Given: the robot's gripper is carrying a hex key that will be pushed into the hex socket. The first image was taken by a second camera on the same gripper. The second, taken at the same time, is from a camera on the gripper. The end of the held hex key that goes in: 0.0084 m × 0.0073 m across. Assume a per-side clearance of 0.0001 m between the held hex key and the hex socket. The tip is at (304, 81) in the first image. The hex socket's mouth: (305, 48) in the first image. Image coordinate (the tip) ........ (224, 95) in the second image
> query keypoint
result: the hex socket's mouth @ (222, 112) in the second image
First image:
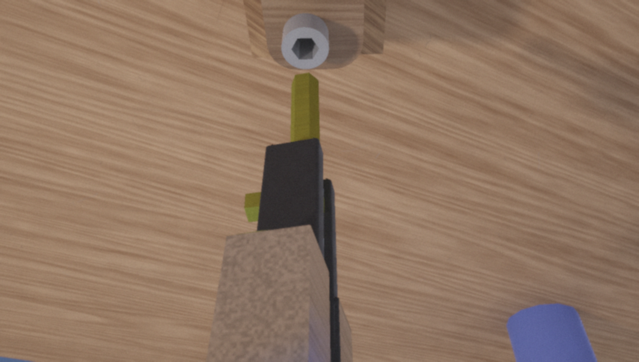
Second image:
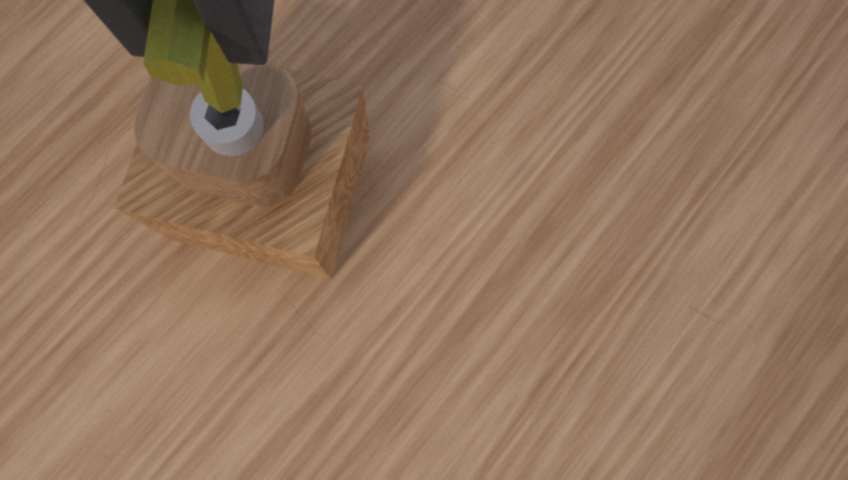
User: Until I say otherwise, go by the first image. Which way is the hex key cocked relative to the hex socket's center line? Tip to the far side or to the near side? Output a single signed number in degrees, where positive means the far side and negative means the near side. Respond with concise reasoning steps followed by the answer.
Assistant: Tip at (304, 81)
20 mm back along its center line: (305, 132)
If it were straight, that would be at (303, 124)
The difference has a component of 8.2 px to the far side
At about 2.74 px/mm, that's 8.2 / 2.74 = 3.0 mm
Its tail end leans asin(3.0 / 20) = 9° that way, so its tip points to the near side
So: -9
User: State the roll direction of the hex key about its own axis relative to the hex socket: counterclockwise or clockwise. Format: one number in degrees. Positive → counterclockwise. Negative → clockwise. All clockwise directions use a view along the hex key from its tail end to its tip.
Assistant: 10
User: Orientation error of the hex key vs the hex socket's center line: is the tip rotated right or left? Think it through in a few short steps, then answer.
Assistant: Tip at (304, 81)
20 mm back along its center line: (305, 132)
If it were straight, that would be at (303, 124)
The difference has a component of 2.0 px right
At about 3.63 px/mm, that's 2.0 / 3.63 = 0.6 mm
Its tail end leans asin(0.6 / 20) = 2° that way, so its tip points left
So: left
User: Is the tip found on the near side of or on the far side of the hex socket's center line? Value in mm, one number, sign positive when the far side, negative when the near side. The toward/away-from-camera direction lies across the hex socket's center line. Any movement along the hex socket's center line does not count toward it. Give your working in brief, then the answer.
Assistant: The first image: tip at (304, 81), hex socket at (305, 48)
The second image: tip at (224, 95), hex socket at (222, 112)
Let g be the gap along the axis, d the offset away from the first image's camera, and s the offset to the right in the first image
s ≈ 0.3 mm
In the first image it looks 9.3 mm out along the axis: 0.53 g + 0.85 d = 9.3
In the second image it looks 2.8 mm out along the axis: 0.46 g - 0.73 d + 0.51 s = 2.8
Solving: g = 11.6 mm, d = 3.7 mm
So: 3.7
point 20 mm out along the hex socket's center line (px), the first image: (303, 87)
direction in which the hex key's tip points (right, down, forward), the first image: [-0.02, -0.83, 0.55]
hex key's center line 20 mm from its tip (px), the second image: (210, 50)
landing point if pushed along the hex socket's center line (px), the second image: (238, 116)
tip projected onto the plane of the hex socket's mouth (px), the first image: (305, 59)
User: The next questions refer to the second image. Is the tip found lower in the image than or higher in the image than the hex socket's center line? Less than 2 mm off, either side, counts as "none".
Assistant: none
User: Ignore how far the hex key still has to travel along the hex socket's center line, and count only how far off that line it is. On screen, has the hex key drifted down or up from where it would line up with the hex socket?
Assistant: Down
